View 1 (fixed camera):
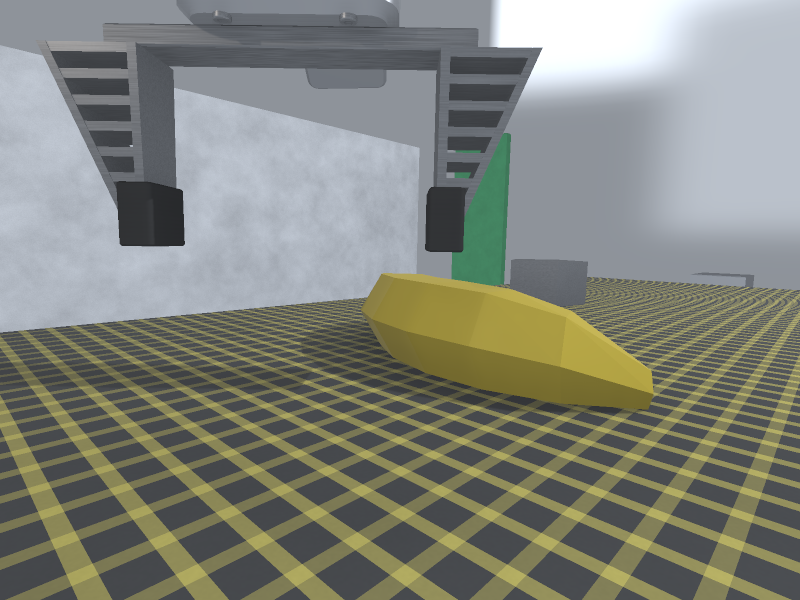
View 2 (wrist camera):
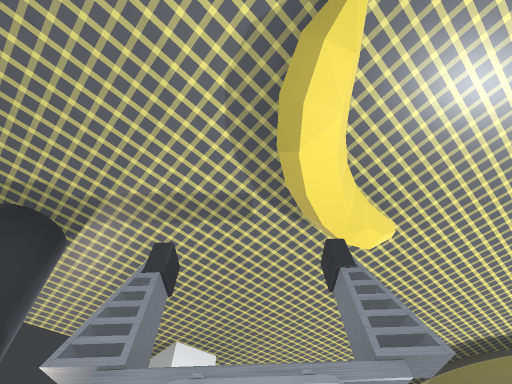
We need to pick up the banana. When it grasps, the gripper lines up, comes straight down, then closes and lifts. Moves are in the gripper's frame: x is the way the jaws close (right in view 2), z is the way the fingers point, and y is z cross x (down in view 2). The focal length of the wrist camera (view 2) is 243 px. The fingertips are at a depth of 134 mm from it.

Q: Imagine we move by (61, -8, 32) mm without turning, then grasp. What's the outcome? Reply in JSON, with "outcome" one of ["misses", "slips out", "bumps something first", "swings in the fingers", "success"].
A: {"outcome": "success"}

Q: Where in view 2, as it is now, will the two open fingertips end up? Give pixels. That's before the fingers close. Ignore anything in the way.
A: (282, 206) and (404, 203)

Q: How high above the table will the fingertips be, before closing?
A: 10 mm

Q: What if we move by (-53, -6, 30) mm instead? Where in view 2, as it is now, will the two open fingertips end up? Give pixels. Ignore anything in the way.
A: (101, 213) and (229, 210)

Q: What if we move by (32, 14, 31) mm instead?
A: (238, 232) and (353, 230)
